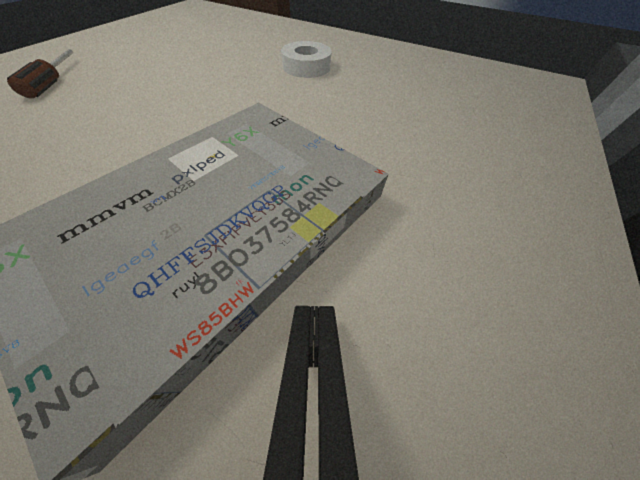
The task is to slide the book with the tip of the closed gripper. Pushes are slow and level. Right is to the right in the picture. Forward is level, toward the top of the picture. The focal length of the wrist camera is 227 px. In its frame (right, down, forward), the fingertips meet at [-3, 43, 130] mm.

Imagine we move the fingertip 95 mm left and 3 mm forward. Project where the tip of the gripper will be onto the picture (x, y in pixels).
[147, 307]

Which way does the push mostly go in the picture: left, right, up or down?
left

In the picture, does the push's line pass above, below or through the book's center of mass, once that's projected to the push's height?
Below it

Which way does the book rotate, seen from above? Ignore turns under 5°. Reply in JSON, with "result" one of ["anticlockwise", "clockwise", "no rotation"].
{"result": "clockwise"}
